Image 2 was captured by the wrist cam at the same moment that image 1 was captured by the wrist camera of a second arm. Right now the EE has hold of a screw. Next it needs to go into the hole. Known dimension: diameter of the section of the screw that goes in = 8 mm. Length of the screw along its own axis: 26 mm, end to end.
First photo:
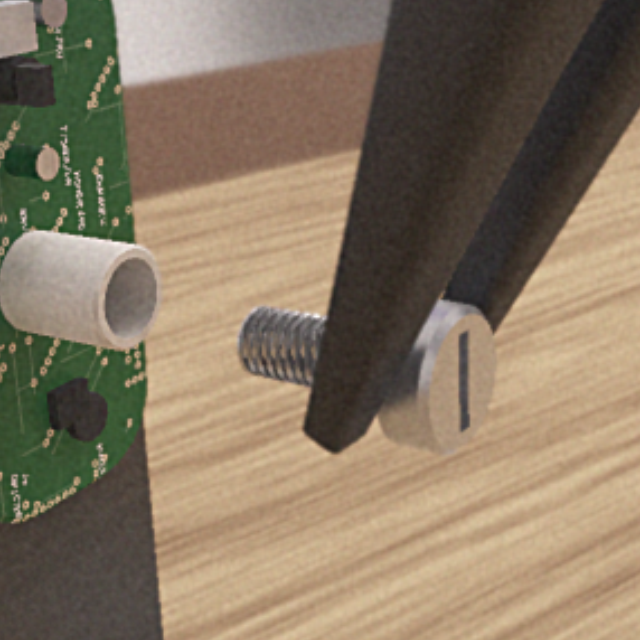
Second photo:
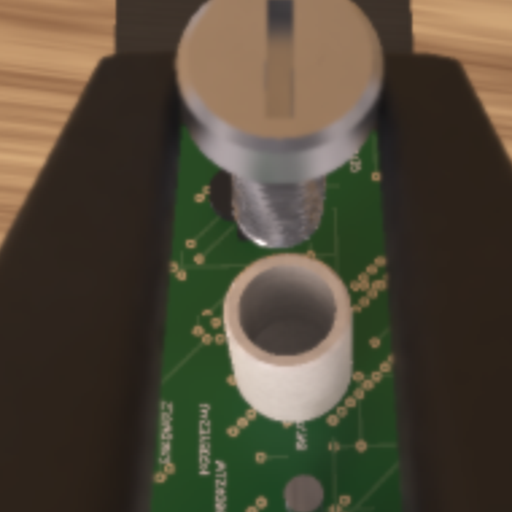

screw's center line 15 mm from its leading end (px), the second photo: (279, 127)
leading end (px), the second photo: (278, 209)
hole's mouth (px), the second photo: (287, 309)
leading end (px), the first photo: (257, 339)
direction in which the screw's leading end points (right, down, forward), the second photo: [0.01, 0.46, 0.89]
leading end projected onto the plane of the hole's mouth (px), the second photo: (287, 288)
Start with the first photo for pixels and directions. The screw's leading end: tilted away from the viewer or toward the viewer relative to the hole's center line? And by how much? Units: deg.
away, 3 deg
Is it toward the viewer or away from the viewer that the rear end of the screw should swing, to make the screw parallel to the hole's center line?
away
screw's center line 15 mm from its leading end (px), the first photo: (372, 363)
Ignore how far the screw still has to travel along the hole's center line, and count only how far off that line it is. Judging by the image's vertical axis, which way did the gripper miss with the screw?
Down
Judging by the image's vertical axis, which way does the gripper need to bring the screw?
Up
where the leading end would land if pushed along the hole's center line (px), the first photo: (132, 316)
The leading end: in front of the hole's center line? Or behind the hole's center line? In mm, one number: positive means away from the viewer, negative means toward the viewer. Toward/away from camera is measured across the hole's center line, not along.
0.9
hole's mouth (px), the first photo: (131, 298)
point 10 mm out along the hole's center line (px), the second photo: (282, 267)
